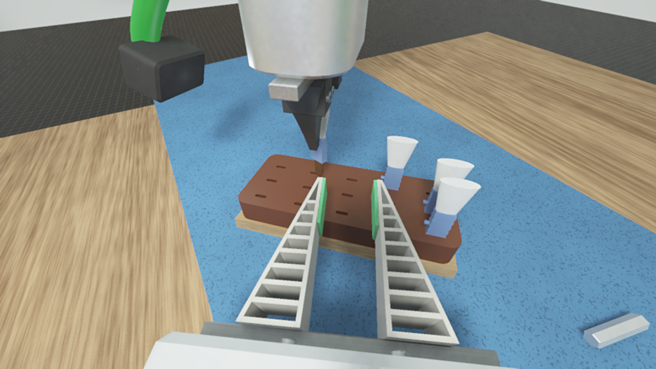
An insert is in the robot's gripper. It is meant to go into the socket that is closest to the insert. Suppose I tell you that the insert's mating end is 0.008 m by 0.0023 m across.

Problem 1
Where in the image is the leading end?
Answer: (319, 175)

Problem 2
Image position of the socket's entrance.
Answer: (315, 173)

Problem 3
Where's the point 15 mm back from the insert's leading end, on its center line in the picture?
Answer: (318, 159)

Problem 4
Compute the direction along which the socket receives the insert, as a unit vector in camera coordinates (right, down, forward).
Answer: [-0.01, 0.75, 0.66]

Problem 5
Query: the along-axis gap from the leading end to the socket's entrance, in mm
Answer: 0.4 mm

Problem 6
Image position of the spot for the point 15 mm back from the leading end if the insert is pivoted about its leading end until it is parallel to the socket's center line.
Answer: (318, 159)

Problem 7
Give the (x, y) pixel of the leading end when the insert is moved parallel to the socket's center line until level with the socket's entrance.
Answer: (319, 176)

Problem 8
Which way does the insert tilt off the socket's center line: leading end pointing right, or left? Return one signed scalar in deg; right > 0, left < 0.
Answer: 0.1

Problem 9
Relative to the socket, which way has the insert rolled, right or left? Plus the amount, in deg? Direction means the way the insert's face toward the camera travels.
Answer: Unclear from this view: somewhere between 51.0° left and 14.0° left. A closer look or another angle would help.

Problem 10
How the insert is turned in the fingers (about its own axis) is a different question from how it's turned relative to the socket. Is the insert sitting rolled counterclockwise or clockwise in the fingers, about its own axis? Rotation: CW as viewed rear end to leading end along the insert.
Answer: Clockwise

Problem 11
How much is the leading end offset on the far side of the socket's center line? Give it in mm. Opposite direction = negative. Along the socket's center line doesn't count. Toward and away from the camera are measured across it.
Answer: -3.5

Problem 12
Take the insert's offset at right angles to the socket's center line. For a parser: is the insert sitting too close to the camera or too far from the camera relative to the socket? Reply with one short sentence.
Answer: It is too close to the camera.
